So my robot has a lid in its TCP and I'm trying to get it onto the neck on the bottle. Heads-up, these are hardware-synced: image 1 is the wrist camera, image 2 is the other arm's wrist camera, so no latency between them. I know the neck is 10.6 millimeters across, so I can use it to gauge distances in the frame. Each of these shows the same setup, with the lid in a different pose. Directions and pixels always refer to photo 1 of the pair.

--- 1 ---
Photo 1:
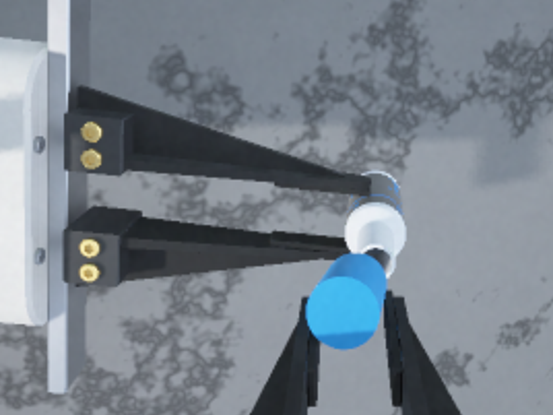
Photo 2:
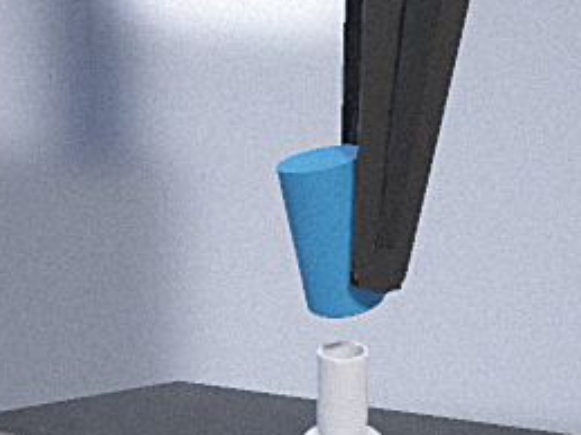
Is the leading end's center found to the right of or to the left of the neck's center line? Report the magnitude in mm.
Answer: 4.8 mm left

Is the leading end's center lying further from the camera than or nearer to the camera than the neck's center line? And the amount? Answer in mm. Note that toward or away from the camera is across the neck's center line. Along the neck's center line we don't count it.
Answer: 0.1 mm further

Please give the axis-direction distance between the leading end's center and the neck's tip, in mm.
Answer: 12.5

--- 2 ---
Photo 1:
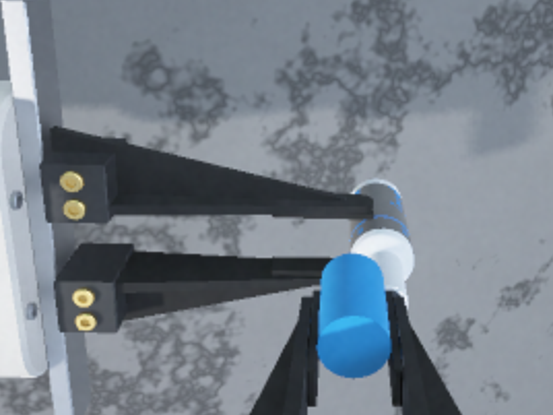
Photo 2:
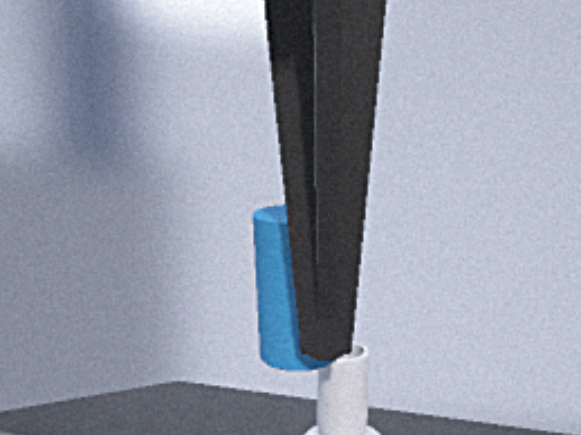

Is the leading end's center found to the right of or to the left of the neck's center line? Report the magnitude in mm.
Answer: 8.2 mm left

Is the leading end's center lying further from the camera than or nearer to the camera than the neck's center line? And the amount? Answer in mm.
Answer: 9.5 mm nearer

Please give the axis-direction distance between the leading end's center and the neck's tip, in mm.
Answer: 3.1

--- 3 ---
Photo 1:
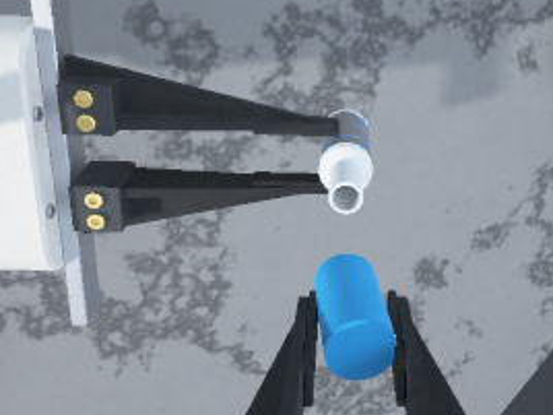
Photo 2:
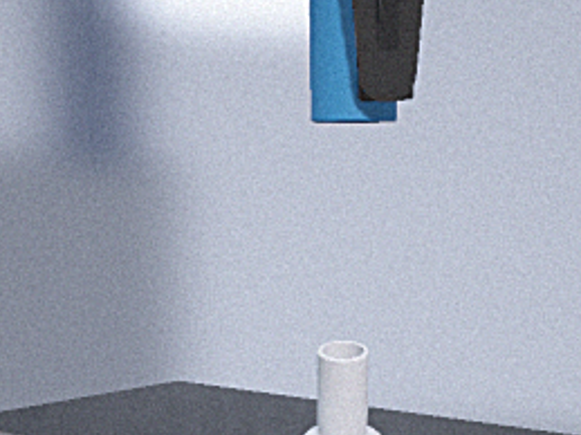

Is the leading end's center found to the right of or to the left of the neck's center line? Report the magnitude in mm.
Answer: 0.4 mm left

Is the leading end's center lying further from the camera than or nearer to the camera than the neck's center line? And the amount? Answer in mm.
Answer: 1.6 mm further

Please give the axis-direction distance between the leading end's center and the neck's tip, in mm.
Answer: 43.9
